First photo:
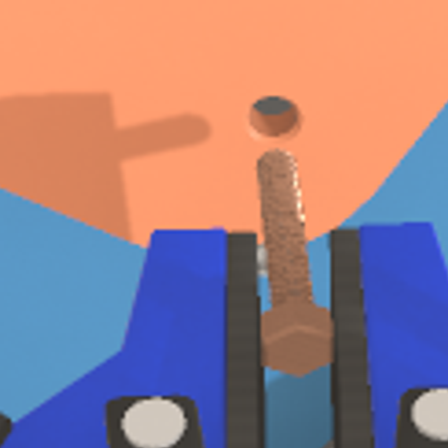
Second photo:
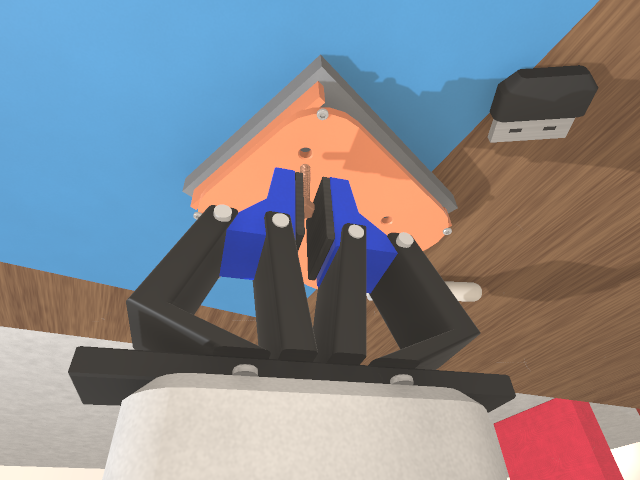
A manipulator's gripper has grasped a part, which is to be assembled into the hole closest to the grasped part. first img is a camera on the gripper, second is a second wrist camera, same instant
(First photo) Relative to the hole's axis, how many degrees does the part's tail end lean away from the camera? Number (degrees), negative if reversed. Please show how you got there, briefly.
If it were straight, the part would be seen about 39° from end-on
It's seen about 42° from end-on
Its tail end leans 42 - 39 = 3° farther from the camera, so its tip points closer to the camera
=> 3

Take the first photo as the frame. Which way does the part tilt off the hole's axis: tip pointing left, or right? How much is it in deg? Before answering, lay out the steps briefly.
Tip at (276, 163)
20 mm back along its center line: (294, 317)
If it were straight, that would be at (279, 308)
The difference has a component of 14.2 px right
At about 11.22 px/mm, that's 14.2 / 11.22 = 1.3 mm
Its tail end leans asin(1.3 / 20) = 4° that way, so its tip points left
=> Left, 4°

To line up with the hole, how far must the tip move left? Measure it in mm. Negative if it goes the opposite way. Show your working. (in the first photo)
Tip at (276, 163), hole at (272, 120)
Gap along the axis ≈ 7.5 mm
Pushed straight in, it lands at (274, 115)
Its miss has a component of 2.2 px right
Scale that way ≈ 9.95 px/mm
Offset = 2.2 / 9.95 = 0.2 mm
=> 0.2

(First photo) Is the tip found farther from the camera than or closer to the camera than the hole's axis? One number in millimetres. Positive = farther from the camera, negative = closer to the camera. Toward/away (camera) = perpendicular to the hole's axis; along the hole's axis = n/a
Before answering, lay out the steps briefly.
The first photo: tip at (276, 163), hole at (272, 120)
The second photo: tip at (305, 167), hole at (305, 153)
Let g be the gap along the axis, d the offset away from the first photo's camera, and s the offset to the right in the first photo
s ≈ 0.2 mm
In the first photo it looks 4.1 mm out along the axis: 0.61 g + 0.79 d = 4.1
In the second photo it looks 5.1 mm out along the axis: 0.62 g - 0.75 d - 0.23 s = 5.1
Solving: g = 7.5 mm, d = -0.6 mm
=> -0.6
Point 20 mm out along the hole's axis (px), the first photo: (276, 256)
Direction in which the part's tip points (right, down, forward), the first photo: [-0.11, -0.80, 0.59]
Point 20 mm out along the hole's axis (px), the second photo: (307, 190)
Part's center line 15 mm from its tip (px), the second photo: (304, 194)
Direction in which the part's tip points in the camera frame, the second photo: [0.00, -0.72, 0.69]
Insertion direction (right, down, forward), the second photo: [-0.05, -0.77, 0.64]
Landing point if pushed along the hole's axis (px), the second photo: (304, 154)
